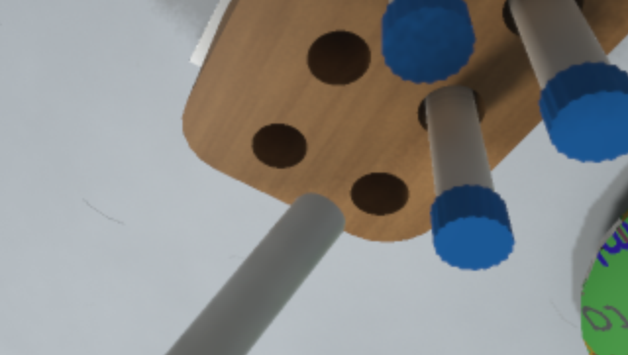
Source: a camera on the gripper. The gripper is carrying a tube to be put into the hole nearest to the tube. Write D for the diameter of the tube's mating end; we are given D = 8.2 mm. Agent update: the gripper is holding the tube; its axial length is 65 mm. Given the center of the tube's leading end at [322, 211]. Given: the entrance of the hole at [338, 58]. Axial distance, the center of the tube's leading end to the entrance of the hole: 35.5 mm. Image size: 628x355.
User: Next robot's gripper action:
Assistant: Tilt the tube's tail end 27° to the right and 15° nearer to the camera, pivoting on its tip. Shift the tube 7.4 mm nearer to the camera. Then push it straight in.
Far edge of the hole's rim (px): [336, 85]
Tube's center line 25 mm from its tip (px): [222, 334]
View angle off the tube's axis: 59°
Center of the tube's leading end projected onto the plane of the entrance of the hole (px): [333, 94]
